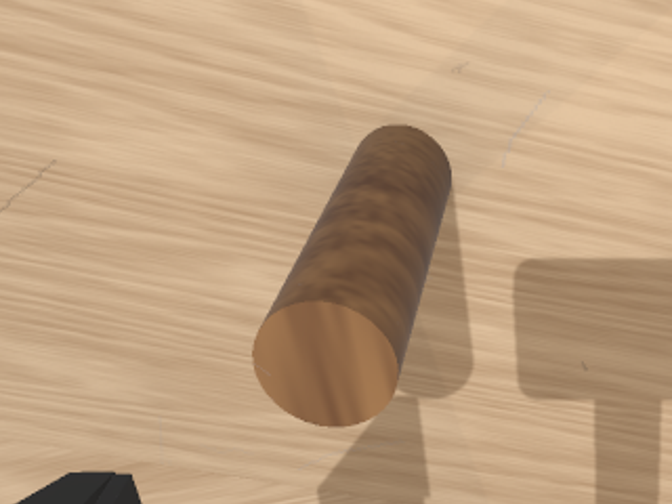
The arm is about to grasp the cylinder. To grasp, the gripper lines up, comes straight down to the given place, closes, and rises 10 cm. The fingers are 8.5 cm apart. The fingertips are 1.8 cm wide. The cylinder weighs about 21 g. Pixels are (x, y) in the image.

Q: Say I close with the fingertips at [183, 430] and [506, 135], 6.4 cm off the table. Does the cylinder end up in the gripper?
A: Yes
